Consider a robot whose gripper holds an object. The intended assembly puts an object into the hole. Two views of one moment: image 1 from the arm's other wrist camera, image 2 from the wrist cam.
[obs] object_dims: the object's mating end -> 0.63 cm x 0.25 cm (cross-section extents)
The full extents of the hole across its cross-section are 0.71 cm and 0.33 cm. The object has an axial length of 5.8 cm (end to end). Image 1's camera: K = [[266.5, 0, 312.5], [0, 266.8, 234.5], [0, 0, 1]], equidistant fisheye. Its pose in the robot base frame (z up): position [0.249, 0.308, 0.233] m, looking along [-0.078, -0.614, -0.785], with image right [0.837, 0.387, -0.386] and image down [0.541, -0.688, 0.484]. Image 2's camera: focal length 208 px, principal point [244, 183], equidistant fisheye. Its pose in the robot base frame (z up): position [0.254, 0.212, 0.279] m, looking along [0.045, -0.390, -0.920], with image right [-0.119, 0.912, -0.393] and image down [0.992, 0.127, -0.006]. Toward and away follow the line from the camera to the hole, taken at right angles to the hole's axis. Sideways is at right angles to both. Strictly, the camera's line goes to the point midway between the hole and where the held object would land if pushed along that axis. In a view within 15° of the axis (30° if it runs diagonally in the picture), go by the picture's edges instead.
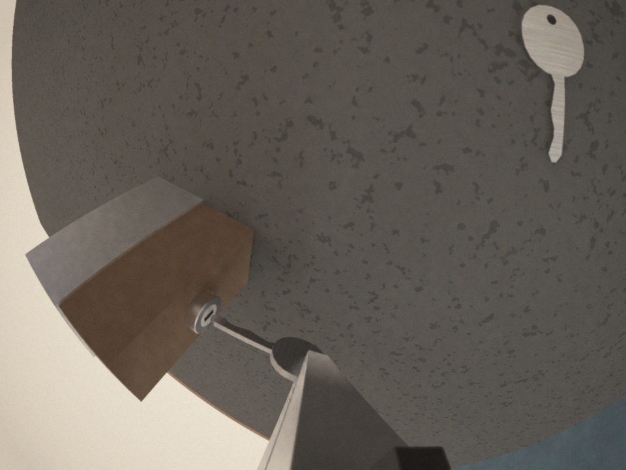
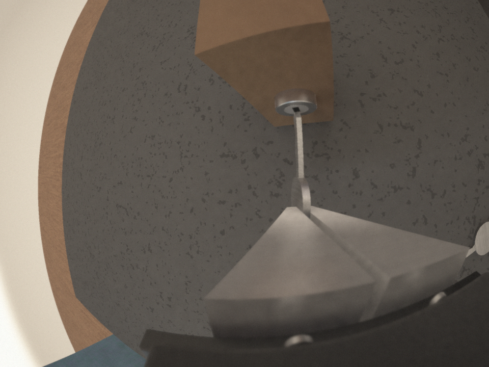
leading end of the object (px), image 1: [211, 317]
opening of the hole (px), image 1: [208, 315]
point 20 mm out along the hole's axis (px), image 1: [244, 337]
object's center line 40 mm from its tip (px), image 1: [290, 355]
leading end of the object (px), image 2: [296, 112]
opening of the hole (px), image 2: [296, 109]
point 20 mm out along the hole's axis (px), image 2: [299, 148]
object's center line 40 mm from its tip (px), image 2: [299, 193]
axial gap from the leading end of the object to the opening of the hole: 0.18 cm
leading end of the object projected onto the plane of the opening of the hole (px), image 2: [296, 109]
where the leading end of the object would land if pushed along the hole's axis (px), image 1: [208, 315]

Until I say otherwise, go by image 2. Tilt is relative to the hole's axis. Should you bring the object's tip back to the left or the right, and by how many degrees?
The left, 2°

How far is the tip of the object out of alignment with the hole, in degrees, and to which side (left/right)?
2 degrees, right

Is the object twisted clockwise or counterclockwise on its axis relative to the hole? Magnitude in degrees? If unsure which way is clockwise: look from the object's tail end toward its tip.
clockwise, 22 degrees

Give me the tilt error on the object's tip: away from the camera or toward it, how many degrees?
Toward the camera, 7°

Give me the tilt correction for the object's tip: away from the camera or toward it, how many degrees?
Away from the camera, 7°
